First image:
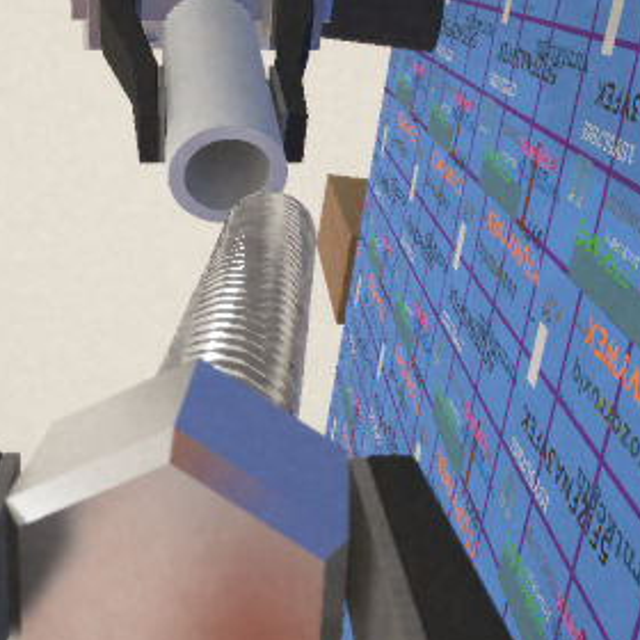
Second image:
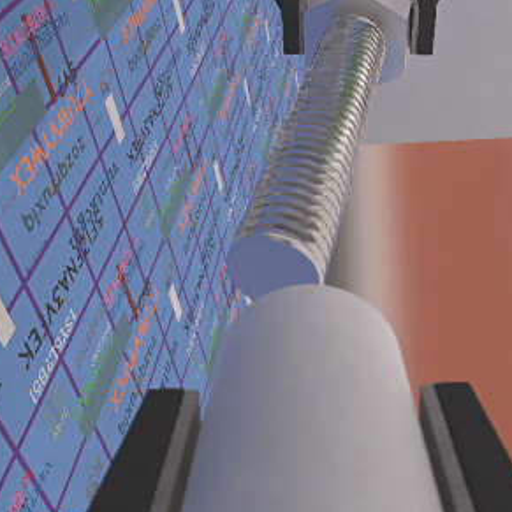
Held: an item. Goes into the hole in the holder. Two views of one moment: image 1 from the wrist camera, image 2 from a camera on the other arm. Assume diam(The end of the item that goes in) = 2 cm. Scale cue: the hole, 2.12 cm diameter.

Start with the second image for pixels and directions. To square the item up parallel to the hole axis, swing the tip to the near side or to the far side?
near side
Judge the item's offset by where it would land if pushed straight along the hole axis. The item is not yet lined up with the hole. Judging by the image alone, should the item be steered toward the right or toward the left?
Toward the right
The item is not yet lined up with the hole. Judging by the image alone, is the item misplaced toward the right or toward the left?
Toward the left
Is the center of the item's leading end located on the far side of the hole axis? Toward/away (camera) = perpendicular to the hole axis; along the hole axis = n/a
no
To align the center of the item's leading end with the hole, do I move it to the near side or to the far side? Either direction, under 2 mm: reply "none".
far side
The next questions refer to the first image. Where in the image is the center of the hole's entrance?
(228, 175)
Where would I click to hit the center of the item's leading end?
(270, 233)
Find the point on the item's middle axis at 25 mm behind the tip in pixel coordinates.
(259, 273)
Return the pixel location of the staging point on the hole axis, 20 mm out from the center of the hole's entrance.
(235, 228)
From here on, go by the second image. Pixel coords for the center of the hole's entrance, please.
(309, 370)
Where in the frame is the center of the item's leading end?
(273, 275)
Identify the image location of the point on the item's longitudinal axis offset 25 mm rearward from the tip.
(301, 195)
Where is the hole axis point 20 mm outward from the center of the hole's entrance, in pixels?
(308, 312)
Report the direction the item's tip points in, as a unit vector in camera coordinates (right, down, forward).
[-0.19, 0.58, -0.79]
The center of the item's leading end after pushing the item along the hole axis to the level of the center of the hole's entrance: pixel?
(266, 345)
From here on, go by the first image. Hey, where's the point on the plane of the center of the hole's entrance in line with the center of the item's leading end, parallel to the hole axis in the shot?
(256, 160)
